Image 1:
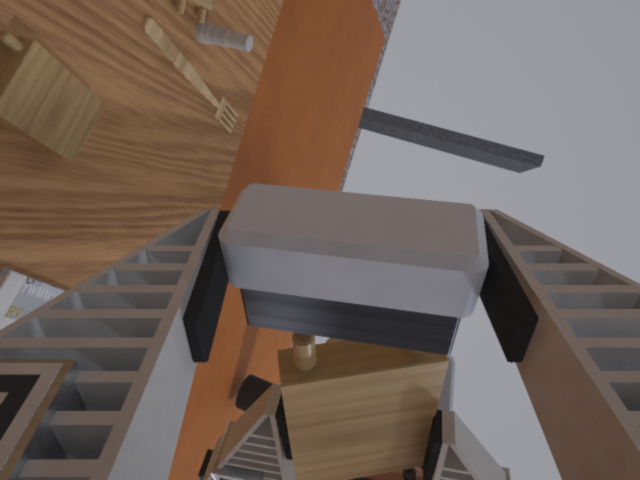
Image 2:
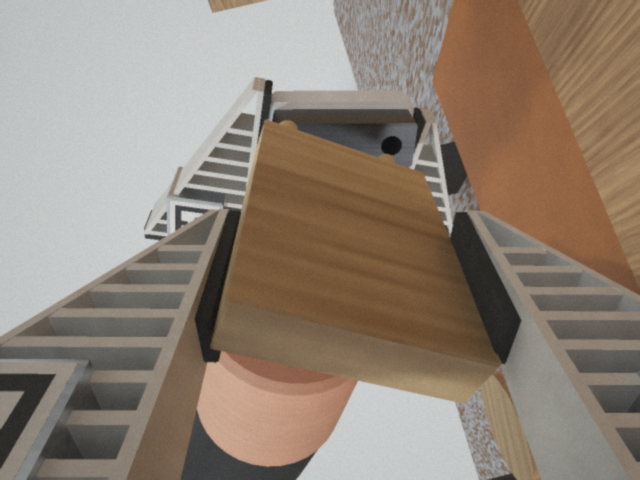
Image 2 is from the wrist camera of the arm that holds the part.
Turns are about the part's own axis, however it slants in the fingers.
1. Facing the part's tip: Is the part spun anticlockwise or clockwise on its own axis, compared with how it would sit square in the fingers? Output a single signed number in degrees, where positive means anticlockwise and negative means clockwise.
20

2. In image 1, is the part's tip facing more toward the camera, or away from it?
Toward

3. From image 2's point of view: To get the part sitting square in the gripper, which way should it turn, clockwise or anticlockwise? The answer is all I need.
Anticlockwise

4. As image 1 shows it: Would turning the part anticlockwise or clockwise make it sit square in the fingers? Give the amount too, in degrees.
20 deg clockwise
